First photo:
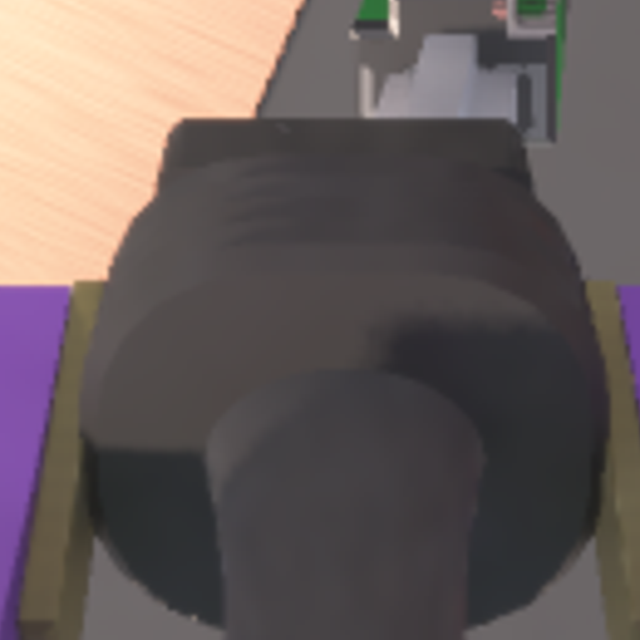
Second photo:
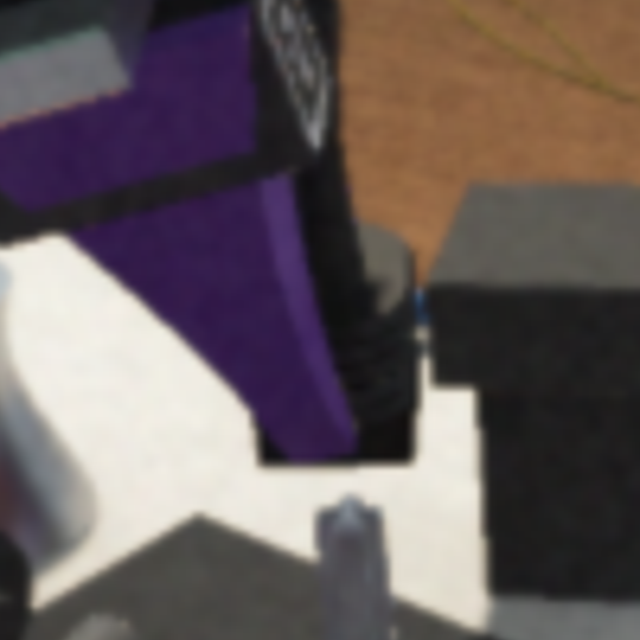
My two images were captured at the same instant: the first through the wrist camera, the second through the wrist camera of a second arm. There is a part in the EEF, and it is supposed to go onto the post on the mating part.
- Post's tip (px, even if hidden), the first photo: (424, 215)
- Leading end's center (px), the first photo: (344, 280)
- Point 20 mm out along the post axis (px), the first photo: (391, 359)
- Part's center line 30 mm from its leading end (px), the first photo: (344, 558)
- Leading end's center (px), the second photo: (341, 423)
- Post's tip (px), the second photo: (348, 507)
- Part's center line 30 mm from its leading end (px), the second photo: (318, 206)
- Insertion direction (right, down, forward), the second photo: [0.06, 0.84, 0.54]
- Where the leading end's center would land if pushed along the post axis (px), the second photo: (348, 492)
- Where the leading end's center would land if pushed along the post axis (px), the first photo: (364, 216)
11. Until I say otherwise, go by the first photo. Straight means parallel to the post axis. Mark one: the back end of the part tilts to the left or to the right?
right
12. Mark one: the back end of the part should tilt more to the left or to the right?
left
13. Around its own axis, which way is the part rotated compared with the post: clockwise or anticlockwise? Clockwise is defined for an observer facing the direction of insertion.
Clockwise
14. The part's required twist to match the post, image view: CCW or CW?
CCW
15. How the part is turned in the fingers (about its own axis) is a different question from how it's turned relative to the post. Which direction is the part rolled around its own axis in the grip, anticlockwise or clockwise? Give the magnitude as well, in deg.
0°
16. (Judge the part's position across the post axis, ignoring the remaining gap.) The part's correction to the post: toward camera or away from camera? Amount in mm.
Toward camera, 1.1 mm.
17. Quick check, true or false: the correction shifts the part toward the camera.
True
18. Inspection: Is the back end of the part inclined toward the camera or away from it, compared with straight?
The back end is inclined 2° toward the camera.
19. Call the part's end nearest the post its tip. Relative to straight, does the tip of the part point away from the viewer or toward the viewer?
away
